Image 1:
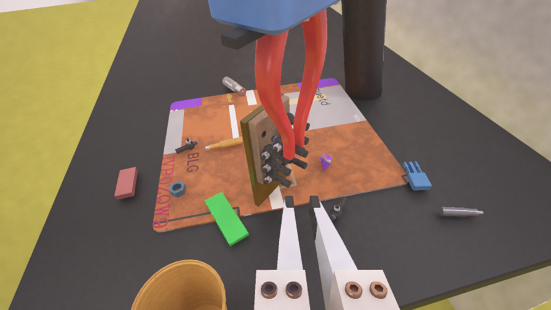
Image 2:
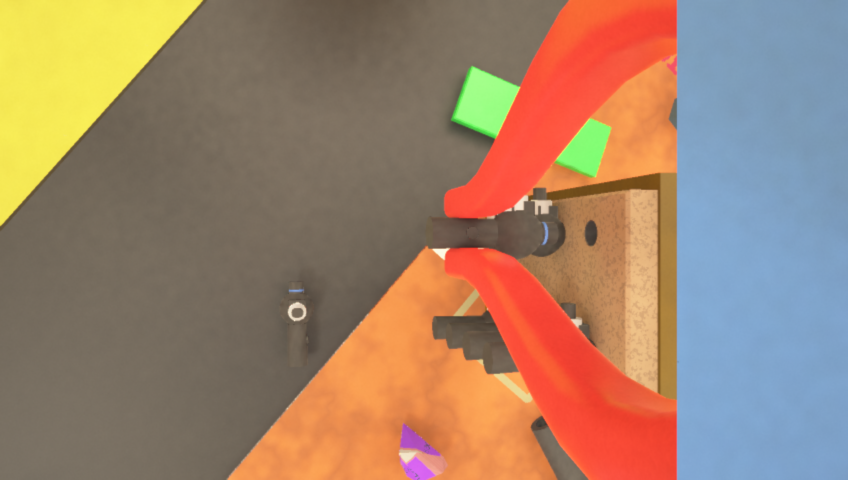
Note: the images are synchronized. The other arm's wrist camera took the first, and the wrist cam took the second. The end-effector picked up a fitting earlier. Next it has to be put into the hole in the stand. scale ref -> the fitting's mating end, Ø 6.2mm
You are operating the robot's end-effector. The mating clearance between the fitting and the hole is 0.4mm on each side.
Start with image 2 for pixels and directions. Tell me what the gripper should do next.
It's lined up and straight, so slide it straight in.
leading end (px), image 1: (272, 138)
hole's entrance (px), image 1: (264, 134)
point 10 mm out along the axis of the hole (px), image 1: (271, 137)
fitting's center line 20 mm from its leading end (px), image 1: (289, 146)
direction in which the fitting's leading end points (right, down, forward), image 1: [-0.79, -0.40, 0.47]
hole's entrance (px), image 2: (590, 233)
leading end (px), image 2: (554, 233)
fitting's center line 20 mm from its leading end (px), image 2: (485, 233)
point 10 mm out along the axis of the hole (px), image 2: (557, 233)
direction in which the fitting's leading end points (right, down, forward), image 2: [0.97, 0.00, 0.24]
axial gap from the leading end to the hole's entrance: 11.2 mm
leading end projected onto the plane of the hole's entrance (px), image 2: (590, 233)
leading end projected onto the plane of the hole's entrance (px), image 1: (264, 134)

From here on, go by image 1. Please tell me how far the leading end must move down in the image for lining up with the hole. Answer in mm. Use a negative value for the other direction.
0.0
